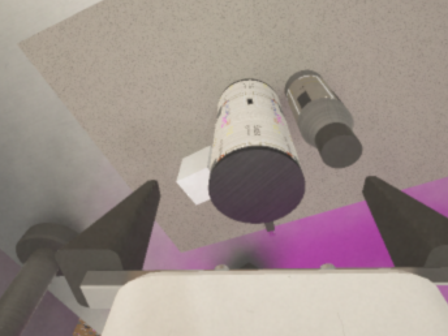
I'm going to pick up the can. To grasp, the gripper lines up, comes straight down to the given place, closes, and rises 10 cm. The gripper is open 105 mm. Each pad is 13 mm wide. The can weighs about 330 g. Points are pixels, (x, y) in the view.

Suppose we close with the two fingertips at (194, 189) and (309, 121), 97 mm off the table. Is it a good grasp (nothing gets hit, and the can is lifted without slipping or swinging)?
Yes
